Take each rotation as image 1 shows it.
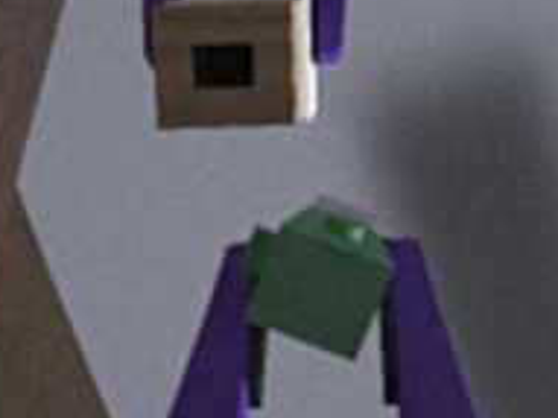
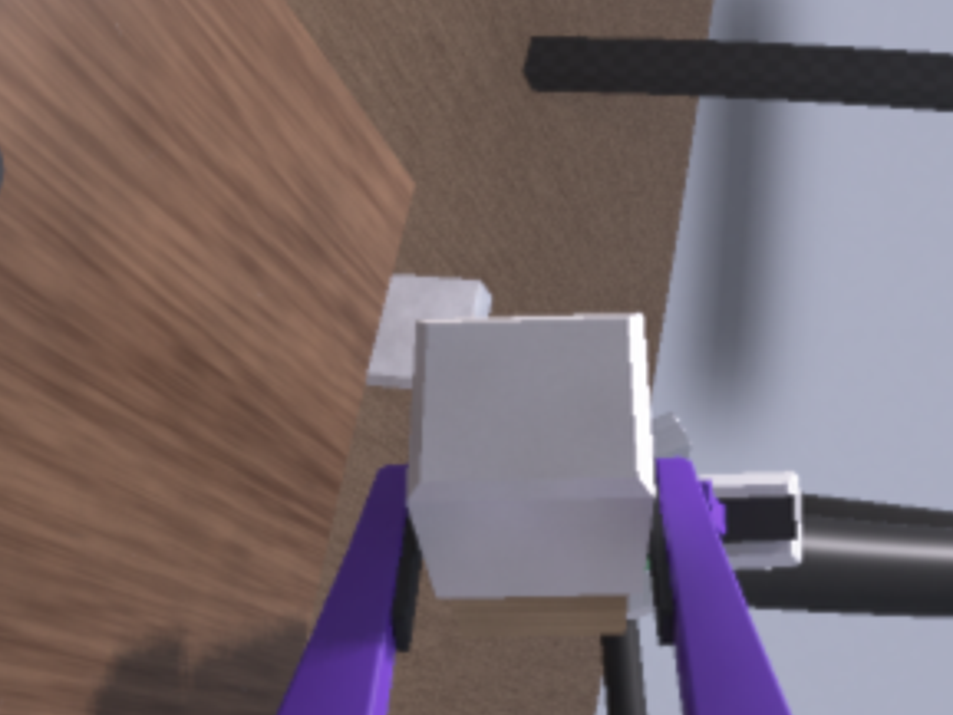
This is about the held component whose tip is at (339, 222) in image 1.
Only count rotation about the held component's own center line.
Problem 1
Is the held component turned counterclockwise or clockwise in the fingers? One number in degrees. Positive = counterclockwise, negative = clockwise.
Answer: -23
